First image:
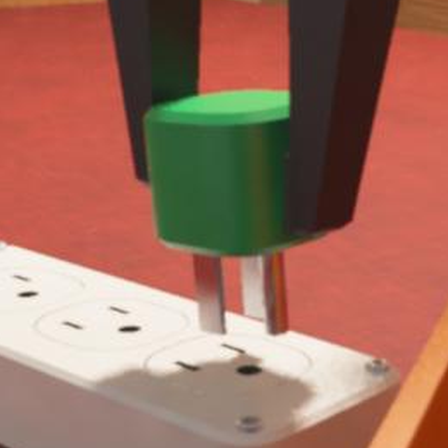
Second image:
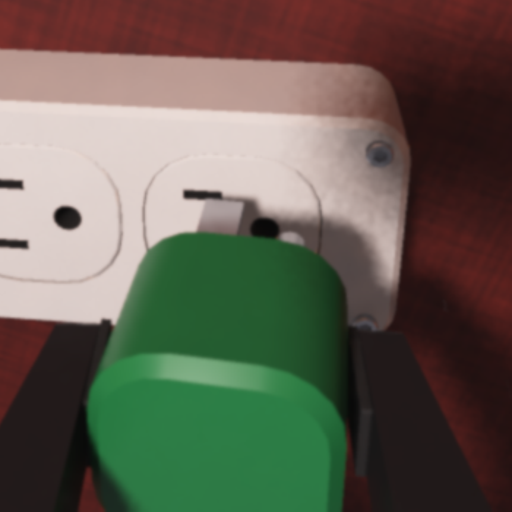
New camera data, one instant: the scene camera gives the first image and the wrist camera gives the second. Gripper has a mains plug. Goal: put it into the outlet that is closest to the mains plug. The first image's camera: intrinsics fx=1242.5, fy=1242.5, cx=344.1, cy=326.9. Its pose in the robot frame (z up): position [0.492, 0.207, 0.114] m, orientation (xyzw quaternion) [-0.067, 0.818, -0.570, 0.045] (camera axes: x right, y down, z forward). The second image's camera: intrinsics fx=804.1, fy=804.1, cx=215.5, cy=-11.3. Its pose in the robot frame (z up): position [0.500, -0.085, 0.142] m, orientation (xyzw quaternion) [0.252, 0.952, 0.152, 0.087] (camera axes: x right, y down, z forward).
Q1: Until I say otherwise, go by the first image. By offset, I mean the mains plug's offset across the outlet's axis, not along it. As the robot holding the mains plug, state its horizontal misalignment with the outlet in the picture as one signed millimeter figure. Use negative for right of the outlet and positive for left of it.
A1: -5.5 mm

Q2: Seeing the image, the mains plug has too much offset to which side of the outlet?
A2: The right

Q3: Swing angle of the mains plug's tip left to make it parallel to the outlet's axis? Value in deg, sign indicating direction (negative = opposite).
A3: 3

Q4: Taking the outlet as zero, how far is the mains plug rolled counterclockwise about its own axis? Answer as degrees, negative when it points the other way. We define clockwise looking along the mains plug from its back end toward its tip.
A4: 0

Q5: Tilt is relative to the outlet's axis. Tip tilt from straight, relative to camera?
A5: 3° toward the camera.

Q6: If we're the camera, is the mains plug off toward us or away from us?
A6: toward us

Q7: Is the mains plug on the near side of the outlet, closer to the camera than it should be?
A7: Yes

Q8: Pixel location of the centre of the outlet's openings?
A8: (228, 362)

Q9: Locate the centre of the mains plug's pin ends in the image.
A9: (255, 329)

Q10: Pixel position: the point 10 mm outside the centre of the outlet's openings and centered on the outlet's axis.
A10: (226, 315)

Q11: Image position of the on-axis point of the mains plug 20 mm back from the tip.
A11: (247, 229)

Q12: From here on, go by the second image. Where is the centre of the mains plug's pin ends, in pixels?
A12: (255, 238)

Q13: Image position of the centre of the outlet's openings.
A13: (231, 227)

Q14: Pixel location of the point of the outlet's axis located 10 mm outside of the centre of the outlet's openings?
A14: (227, 264)

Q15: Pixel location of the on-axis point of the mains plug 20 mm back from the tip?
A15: (239, 325)

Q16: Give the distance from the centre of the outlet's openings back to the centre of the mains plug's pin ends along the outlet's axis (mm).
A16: 7.2

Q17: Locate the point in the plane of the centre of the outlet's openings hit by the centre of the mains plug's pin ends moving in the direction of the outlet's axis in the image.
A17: (257, 213)

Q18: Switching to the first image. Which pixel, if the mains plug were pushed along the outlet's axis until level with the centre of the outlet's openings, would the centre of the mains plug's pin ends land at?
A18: (255, 363)
